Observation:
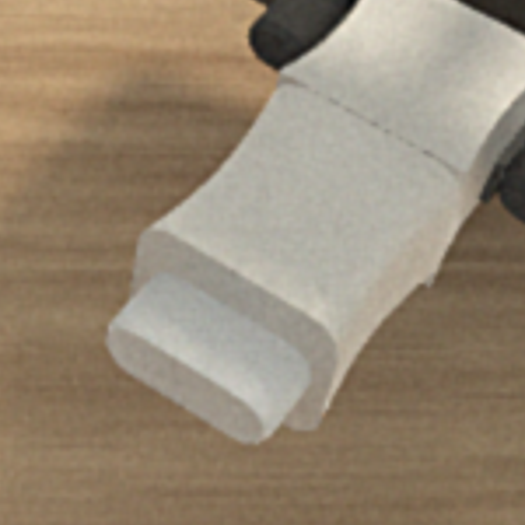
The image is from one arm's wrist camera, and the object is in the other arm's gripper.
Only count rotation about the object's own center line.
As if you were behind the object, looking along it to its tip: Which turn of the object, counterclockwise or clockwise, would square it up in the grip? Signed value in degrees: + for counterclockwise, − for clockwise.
4.5
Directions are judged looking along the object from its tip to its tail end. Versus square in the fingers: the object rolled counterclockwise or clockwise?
Counterclockwise
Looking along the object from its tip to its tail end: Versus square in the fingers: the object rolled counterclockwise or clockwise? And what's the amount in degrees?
4.5 degrees counterclockwise
